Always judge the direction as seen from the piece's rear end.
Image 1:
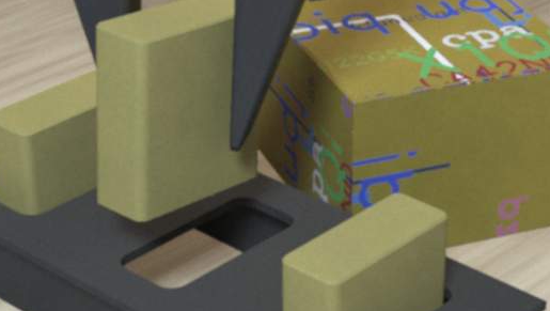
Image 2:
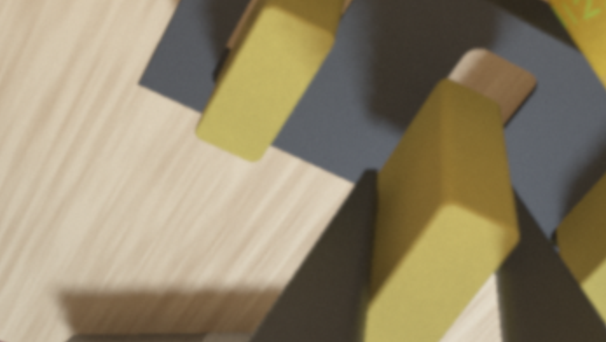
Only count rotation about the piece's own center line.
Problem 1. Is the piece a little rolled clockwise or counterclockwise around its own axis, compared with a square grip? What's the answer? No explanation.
Clockwise
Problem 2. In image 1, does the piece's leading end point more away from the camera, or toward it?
Away
